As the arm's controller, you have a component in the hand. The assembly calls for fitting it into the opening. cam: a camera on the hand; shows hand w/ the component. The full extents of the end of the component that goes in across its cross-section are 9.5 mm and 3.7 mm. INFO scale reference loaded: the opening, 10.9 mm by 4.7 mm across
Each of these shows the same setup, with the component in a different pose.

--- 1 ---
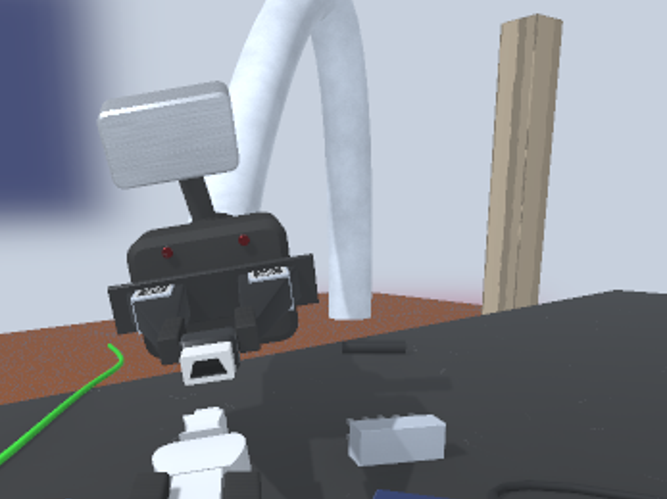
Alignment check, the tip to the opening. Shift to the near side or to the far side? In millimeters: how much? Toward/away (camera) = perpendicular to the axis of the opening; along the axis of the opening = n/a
near side, 3.7 mm
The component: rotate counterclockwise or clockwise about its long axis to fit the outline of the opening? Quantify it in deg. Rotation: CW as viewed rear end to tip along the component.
clockwise, 1.3 degrees
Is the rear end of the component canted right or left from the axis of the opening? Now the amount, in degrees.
0.0 degrees
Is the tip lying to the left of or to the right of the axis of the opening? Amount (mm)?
right, 2.2 mm
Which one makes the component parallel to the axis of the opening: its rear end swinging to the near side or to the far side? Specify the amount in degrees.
0.0 degrees
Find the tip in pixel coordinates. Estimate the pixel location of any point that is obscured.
(208, 414)
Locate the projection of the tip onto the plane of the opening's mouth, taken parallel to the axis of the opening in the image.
(212, 380)
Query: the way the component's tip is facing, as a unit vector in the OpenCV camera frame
[0.00, -0.33, 0.94]
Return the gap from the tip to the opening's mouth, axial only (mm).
27.3 mm

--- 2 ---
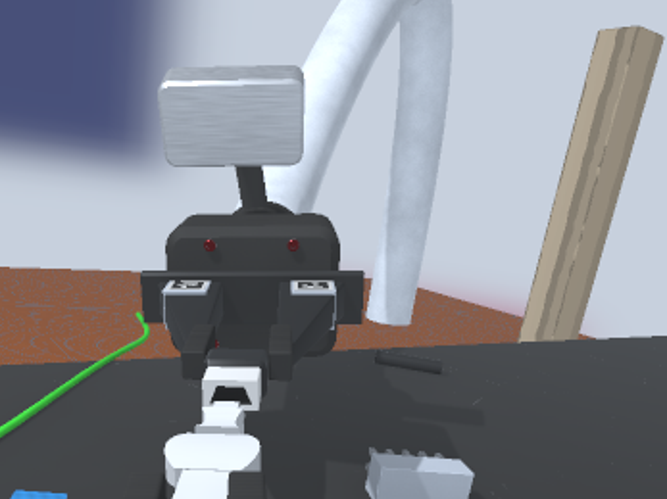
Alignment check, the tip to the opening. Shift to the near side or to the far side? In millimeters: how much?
0.0 mm
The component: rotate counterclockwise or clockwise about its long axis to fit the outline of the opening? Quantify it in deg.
0.0 degrees
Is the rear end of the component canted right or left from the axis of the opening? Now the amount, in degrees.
0.0 degrees
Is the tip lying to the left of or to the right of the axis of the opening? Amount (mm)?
0.0 mm
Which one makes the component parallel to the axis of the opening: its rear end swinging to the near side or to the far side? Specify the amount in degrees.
near side, 0.4 degrees
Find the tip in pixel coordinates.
(227, 407)
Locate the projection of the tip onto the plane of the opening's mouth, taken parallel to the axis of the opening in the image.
(230, 395)
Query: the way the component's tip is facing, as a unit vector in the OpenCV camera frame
[0.09, -0.37, 0.92]
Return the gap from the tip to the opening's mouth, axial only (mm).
8.1 mm

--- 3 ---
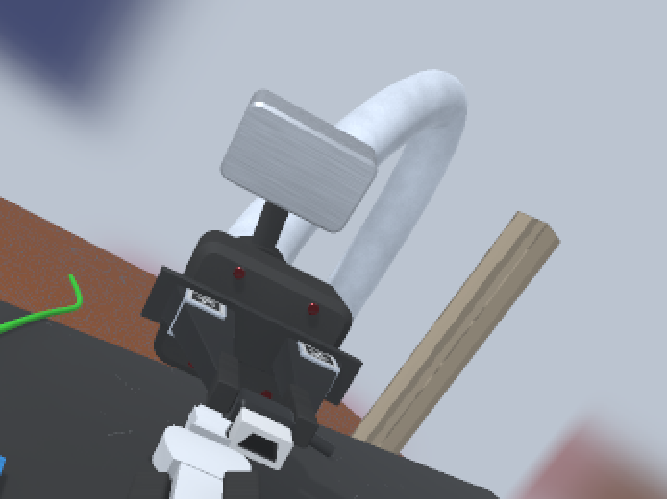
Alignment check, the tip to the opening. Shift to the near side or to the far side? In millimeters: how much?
far side, 9.0 mm
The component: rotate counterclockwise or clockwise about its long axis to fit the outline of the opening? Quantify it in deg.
clockwise, 0.6 degrees
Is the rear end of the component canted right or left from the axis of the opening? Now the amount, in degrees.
0.0 degrees
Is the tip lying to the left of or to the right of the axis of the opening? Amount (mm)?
left, 14.4 mm
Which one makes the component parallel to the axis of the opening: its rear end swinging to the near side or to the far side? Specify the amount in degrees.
0.0 degrees
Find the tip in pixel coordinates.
(208, 414)
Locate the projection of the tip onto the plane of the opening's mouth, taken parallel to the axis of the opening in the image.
(208, 414)
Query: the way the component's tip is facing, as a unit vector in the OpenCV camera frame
[0.00, -0.33, 0.94]
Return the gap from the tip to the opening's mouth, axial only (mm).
0.1 mm

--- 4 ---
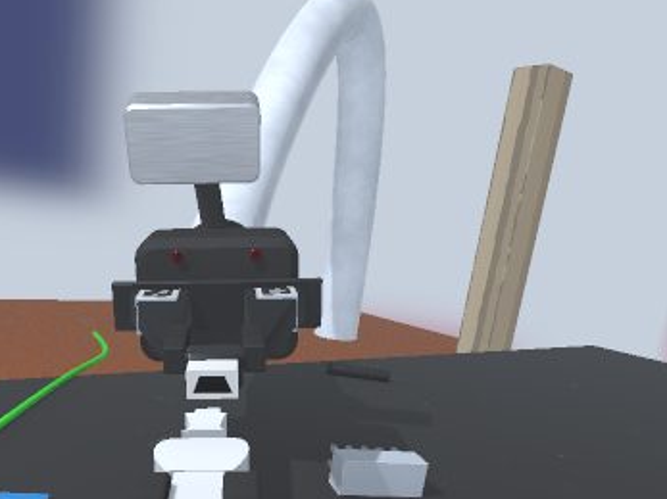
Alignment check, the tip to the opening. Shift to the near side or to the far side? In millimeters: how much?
0.0 mm
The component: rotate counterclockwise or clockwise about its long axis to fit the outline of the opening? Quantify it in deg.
0.0 degrees
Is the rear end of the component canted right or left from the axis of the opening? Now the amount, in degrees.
0.0 degrees
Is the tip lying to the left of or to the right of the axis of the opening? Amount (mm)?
0.0 mm
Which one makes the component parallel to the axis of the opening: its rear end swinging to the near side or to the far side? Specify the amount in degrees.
0.0 degrees
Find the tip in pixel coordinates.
(208, 414)
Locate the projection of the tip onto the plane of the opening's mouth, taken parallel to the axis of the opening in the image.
(212, 384)
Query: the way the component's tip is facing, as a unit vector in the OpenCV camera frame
[0.00, -0.33, 0.94]
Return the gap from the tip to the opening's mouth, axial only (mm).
23.3 mm

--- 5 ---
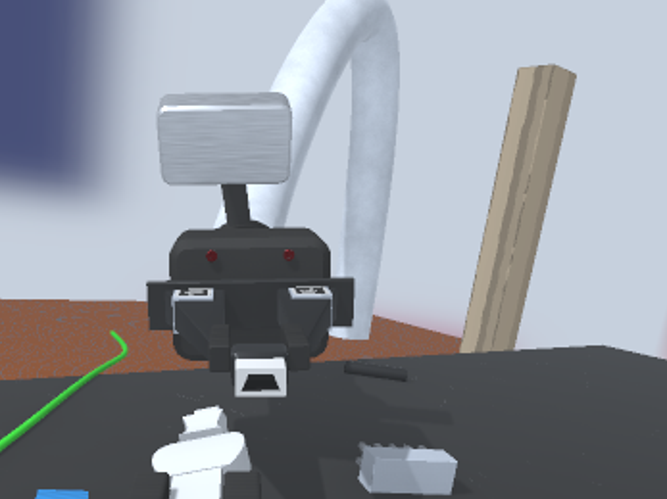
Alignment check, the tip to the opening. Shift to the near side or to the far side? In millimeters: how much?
far side, 0.1 mm
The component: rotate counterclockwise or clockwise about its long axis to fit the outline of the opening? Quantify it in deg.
clockwise, 11.4 degrees
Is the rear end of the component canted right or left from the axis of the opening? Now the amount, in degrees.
0.0 degrees
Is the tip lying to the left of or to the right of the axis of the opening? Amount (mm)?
left, 14.8 mm
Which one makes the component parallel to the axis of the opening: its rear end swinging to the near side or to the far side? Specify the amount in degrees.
0.0 degrees
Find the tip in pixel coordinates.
(208, 414)
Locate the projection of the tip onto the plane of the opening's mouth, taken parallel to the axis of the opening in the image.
(212, 381)
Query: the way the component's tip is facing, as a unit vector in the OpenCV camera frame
[0.00, -0.33, 0.94]
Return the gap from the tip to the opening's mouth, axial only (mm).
26.5 mm

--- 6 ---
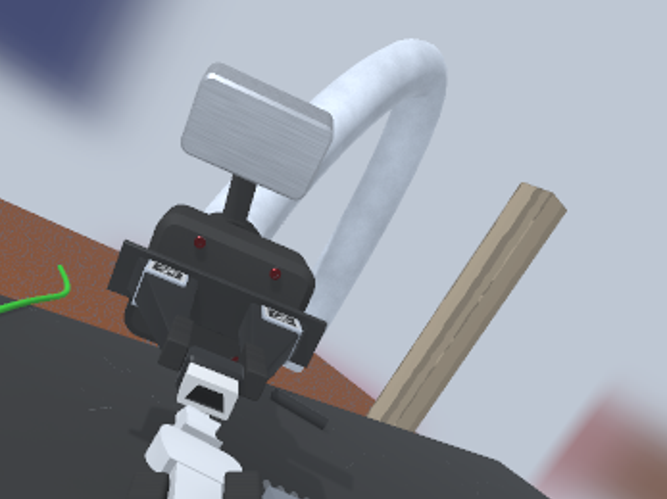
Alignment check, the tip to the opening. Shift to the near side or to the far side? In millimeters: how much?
near side, 0.9 mm
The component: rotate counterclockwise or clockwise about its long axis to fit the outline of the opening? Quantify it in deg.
counterclockwise, 8.1 degrees
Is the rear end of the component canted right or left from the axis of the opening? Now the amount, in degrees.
right, 3.6 degrees
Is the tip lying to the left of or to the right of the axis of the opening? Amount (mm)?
left, 2.4 mm
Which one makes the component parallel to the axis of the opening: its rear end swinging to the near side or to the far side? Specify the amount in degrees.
far side, 1.7 degrees
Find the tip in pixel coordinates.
(195, 415)
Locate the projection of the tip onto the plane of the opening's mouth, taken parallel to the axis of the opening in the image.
(198, 399)
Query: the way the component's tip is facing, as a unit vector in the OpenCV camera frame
[-0.06, -0.32, 0.94]
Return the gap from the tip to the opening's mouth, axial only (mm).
11.5 mm

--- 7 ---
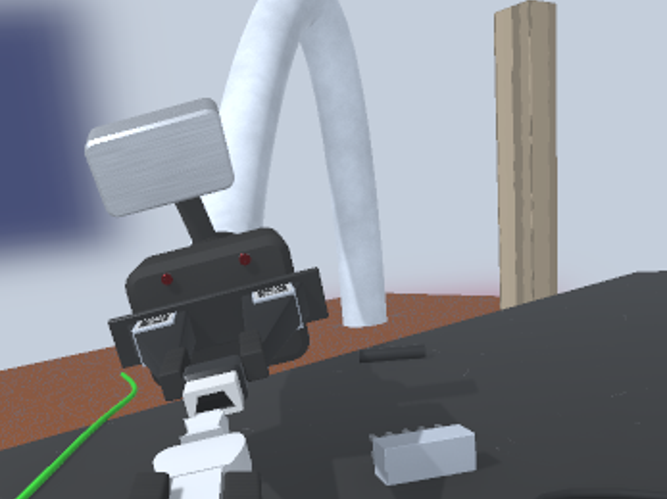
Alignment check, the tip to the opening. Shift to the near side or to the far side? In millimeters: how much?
far side, 0.1 mm
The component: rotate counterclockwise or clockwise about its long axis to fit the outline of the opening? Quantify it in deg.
0.0 degrees
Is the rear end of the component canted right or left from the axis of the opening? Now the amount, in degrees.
left, 0.3 degrees
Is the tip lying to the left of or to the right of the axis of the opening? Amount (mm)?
left, 0.1 mm
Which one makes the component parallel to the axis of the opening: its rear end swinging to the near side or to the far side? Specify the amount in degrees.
0.0 degrees
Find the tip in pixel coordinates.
(210, 417)
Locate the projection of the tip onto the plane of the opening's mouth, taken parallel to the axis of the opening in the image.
(212, 402)
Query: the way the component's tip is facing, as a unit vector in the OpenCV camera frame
[0.01, -0.31, 0.95]
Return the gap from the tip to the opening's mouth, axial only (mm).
11.7 mm

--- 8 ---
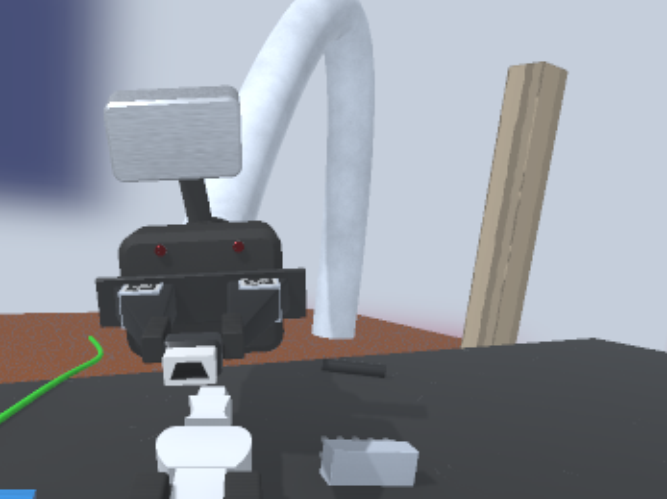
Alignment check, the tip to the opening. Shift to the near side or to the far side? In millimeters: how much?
far side, 3.7 mm
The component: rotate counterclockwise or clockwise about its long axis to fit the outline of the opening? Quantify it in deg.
counterclockwise, 1.8 degrees
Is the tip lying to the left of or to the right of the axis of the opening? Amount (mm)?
right, 7.7 mm
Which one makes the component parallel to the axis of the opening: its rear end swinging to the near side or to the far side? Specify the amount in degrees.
near side, 9.6 degrees
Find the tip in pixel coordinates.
(213, 392)
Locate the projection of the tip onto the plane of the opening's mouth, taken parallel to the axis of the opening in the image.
(216, 364)
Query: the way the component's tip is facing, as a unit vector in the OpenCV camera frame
[0.03, -0.47, 0.88]
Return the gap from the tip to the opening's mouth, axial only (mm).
24.8 mm
